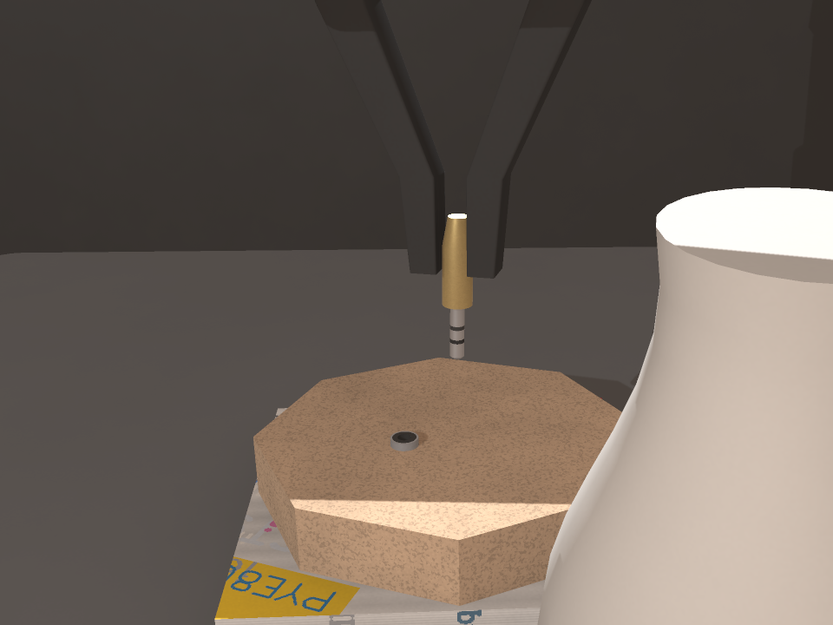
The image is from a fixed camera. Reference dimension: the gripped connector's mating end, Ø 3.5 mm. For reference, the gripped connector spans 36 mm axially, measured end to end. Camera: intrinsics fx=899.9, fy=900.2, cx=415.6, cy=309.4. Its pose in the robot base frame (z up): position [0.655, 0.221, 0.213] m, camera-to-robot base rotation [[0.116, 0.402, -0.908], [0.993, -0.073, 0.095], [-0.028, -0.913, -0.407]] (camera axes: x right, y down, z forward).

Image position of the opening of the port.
(404, 437)
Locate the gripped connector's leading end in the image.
(457, 357)
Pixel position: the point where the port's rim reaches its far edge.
(404, 434)
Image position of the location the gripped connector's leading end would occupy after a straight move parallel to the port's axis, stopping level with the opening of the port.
(458, 465)
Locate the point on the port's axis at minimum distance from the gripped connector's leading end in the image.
(400, 335)
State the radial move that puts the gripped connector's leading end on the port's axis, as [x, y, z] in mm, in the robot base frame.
[-17.8, -12.3, -1.4]
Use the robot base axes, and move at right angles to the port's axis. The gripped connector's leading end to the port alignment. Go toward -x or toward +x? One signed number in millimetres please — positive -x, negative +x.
17.8
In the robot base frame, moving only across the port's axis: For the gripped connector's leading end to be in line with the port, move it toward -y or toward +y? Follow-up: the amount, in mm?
12.3 mm -y
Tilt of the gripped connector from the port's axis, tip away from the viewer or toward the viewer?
away
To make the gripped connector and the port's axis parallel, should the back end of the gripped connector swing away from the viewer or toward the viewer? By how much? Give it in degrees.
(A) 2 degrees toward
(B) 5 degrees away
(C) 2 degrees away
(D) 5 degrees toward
C
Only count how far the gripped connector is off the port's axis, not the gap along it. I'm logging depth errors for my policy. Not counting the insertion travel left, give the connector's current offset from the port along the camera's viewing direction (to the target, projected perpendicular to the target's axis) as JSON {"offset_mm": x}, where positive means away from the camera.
{"offset_mm": -16.3}
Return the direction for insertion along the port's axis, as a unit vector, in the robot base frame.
[0.09, -0.01, -1.00]
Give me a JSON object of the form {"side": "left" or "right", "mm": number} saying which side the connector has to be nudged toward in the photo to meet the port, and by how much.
{"side": "left", "mm": 14.2}
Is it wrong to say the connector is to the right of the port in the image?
No
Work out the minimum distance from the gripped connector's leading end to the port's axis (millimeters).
21.6
